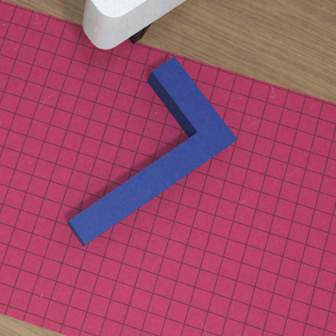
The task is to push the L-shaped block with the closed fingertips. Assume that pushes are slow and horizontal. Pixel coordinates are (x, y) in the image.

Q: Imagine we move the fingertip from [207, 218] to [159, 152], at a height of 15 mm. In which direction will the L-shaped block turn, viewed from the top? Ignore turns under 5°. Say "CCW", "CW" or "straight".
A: straight
